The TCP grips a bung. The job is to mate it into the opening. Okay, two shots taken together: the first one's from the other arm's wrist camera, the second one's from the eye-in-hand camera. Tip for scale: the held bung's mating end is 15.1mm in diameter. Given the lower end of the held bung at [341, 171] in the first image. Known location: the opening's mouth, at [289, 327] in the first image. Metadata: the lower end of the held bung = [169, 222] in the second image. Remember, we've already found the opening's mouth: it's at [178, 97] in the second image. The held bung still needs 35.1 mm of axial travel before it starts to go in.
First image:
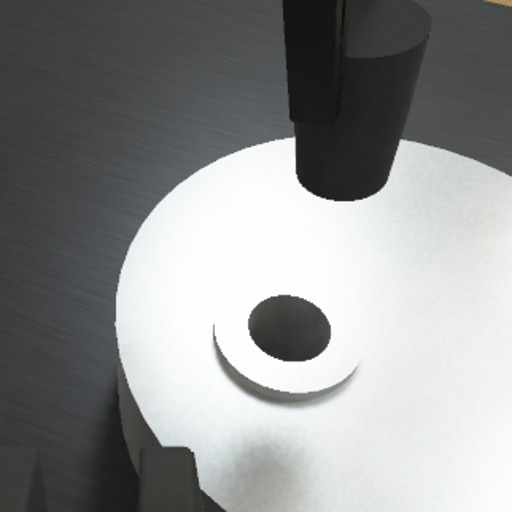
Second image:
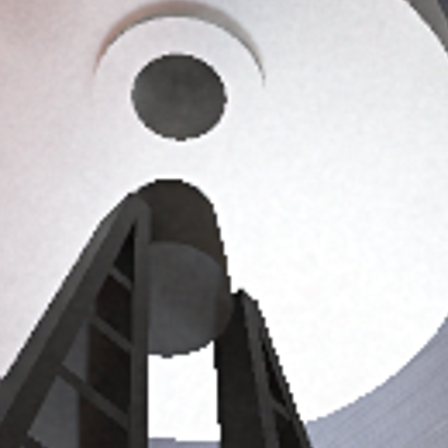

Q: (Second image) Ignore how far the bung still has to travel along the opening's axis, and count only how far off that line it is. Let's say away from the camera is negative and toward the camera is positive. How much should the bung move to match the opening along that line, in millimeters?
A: +2 mm
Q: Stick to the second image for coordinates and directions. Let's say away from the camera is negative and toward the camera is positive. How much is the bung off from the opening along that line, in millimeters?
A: -2 mm
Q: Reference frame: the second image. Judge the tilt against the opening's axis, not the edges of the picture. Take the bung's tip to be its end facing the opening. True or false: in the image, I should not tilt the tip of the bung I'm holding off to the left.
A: True
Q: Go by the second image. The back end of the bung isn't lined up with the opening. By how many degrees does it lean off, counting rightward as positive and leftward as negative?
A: +4°
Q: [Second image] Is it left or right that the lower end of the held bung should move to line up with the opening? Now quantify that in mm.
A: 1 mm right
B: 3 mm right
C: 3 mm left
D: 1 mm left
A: C
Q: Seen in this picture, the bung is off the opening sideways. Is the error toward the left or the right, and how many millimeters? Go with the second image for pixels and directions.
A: Toward the right, 3 mm
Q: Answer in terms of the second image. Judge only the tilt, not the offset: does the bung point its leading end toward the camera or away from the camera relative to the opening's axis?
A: away
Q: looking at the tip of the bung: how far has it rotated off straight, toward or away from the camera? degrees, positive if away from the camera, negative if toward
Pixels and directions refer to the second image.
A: +6°
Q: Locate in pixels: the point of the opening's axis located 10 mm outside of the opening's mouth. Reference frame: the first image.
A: [299, 293]
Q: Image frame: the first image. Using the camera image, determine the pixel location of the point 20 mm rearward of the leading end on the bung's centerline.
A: [359, 41]
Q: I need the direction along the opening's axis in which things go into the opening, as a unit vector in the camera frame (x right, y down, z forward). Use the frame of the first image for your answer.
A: [-0.02, 0.57, 0.82]
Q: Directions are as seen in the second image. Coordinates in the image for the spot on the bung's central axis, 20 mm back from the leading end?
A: [166, 291]
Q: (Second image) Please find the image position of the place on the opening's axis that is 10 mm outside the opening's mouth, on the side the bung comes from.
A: [172, 124]
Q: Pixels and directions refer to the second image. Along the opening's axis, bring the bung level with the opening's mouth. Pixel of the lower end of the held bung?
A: [192, 112]
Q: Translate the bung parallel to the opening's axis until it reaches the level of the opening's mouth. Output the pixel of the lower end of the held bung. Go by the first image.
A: [296, 314]
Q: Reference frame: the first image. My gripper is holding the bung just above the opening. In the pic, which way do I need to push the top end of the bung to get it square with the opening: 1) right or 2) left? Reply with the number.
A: 1
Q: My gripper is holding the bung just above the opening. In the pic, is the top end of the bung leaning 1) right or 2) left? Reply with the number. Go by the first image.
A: 2
